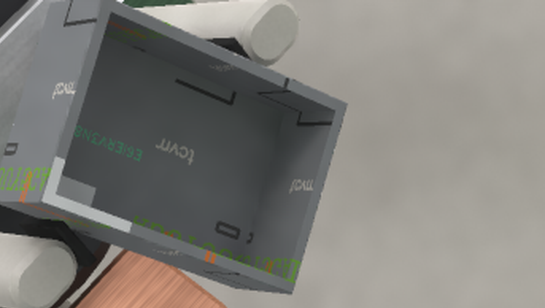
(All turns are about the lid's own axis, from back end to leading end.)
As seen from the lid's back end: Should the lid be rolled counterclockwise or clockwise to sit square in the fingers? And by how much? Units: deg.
27 degrees counterclockwise
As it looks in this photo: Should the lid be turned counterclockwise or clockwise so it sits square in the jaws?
clockwise
